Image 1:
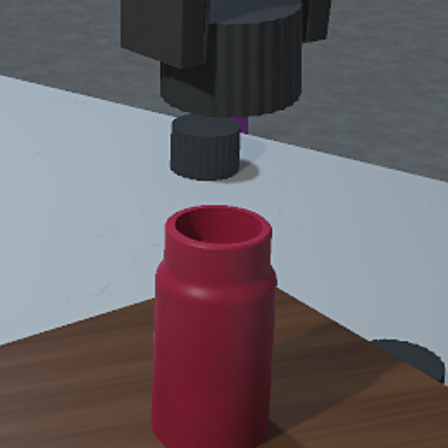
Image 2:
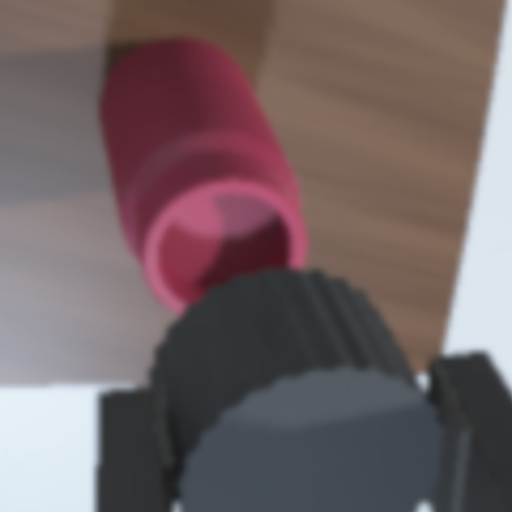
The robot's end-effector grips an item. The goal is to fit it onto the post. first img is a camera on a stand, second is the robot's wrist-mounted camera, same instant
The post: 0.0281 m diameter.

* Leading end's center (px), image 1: (230, 92)
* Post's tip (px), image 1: (218, 225)
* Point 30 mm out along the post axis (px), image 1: (223, 117)
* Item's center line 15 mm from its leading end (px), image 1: (230, 36)
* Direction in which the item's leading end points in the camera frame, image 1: [0.01, 0.94, 0.35]
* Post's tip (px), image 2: (225, 254)
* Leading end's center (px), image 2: (269, 372)
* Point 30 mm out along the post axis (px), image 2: (260, 356)
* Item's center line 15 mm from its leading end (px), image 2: (297, 438)
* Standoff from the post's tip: 3.71 cm
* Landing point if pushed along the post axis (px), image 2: (224, 243)
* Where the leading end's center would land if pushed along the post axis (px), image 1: (224, 227)

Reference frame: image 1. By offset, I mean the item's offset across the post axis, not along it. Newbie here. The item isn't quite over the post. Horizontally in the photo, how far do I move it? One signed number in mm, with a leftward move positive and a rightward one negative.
+1.5 mm

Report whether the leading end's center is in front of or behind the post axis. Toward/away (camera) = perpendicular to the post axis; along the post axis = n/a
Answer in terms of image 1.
In front

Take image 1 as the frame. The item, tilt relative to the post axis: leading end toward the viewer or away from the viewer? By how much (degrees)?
1.2° away

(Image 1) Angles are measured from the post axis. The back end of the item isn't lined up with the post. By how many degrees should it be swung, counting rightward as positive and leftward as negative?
+2.5°

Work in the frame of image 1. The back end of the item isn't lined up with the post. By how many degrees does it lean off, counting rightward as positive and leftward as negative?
-2.5°
